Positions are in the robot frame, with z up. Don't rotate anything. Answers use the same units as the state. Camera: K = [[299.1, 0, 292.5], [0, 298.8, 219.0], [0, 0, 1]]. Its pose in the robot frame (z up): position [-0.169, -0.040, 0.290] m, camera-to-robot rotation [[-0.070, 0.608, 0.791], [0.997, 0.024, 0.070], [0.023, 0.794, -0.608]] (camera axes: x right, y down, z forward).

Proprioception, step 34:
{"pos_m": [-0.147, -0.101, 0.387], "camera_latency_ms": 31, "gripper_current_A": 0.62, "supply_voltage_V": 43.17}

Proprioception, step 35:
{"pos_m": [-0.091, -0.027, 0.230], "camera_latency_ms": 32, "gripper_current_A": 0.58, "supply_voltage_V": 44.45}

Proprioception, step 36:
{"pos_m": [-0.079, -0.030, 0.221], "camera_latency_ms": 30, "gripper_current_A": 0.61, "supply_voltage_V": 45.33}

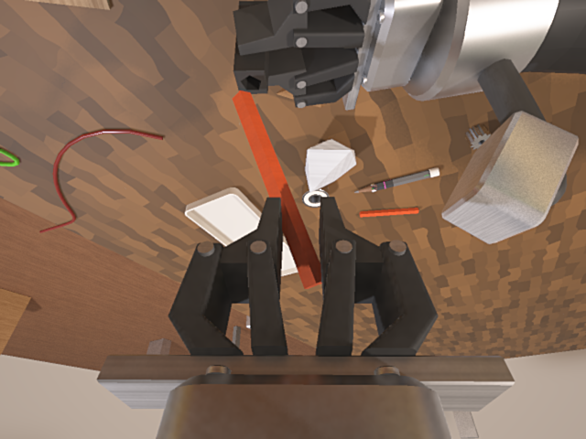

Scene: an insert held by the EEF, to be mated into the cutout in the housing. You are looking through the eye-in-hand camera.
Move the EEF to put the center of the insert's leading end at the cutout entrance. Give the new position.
[-0.082, -0.026, 0.214]
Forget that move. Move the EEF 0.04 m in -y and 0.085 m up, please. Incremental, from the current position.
[0.000, -0.040, 0.085]
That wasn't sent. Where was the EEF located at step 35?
[-0.091, -0.027, 0.230]
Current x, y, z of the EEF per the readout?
[-0.079, -0.030, 0.221]
